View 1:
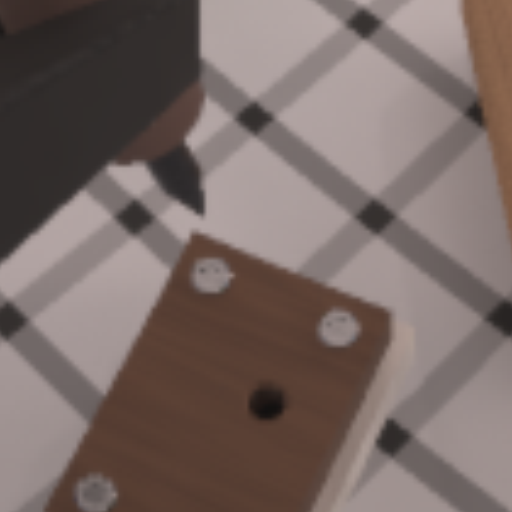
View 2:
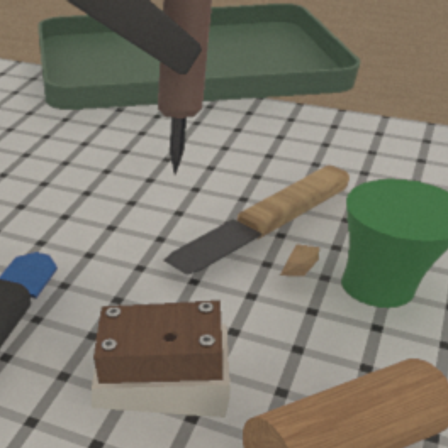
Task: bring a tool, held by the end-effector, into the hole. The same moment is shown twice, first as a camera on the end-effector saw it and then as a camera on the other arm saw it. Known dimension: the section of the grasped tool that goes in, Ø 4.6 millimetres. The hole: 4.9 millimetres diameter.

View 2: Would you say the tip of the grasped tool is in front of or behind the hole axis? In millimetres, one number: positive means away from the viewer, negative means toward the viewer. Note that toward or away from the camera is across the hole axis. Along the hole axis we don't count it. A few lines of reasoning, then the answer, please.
View 2: leading end at (175, 174), hole at (169, 336)
View 1: leading end at (202, 213), hole at (266, 402)
Let g be the gap along the axis, d the offset away from view 2's camera, and s the offset to the right in view 2
s ≈ 5.4 mm
In view 2 it looks 48.5 mm out along the axis: 0.76 g + 0.65 d - 0.01 s = 48.5
In view 1 it looks 1.2 mm across the axis (right is positive): -0.74 d + 0.67 s = 1.2
Solving: g = 61.1 mm, d = 3.3 mm
Final answer: 3.3

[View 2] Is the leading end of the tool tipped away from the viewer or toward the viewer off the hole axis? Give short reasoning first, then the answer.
If it were straight, the tool would be seen about 63° from end-on
It's seen about 80° from end-on
Its tail end leans 80 - 63 = 17° away from the viewer, so its leading end points toward the viewer
Final answer: Toward
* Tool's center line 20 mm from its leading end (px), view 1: (131, 97)
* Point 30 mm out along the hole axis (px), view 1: (244, 348)
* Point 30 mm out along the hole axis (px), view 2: (164, 268)
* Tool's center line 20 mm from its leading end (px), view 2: (180, 101)
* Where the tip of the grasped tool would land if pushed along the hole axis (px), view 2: (183, 328)
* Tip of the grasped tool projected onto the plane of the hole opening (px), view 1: (257, 358)
